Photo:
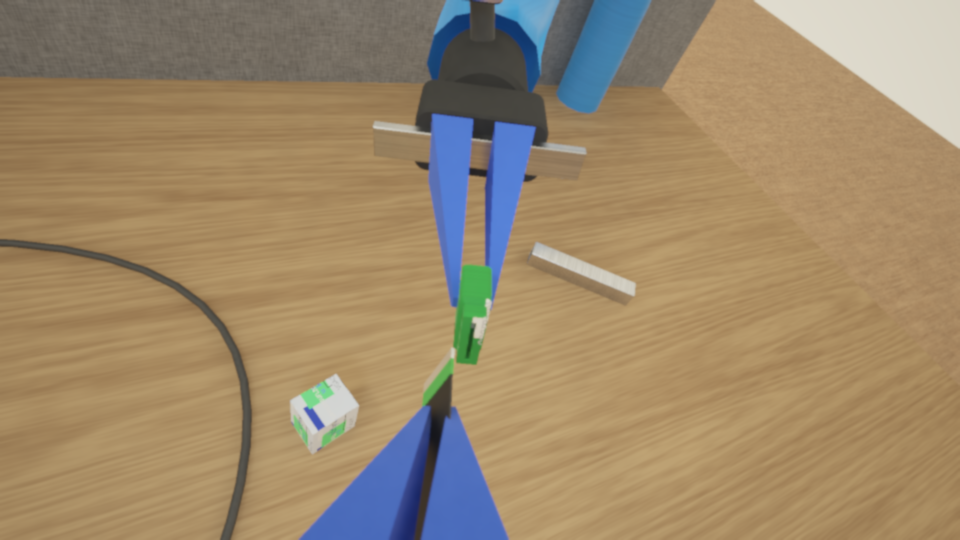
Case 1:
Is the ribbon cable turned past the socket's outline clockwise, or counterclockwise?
clockwise

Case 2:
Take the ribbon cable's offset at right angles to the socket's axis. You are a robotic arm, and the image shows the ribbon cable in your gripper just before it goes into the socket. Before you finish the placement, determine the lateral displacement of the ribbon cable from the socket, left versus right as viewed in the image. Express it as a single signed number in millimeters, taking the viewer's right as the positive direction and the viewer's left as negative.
-10.0 mm

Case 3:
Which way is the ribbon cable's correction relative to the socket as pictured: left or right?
Right

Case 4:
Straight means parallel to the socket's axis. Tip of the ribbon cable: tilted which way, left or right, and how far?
2° to the left

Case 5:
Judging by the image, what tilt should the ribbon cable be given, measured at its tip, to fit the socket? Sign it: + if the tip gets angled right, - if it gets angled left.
2°

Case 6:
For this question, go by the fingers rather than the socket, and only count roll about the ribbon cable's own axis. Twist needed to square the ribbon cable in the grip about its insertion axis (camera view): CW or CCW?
CCW

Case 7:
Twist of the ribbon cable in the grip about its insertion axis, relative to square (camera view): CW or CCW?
CW

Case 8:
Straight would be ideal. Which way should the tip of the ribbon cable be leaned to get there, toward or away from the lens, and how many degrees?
Toward the lens, 6°

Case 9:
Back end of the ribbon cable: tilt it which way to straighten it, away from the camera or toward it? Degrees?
Away from the camera, 6°
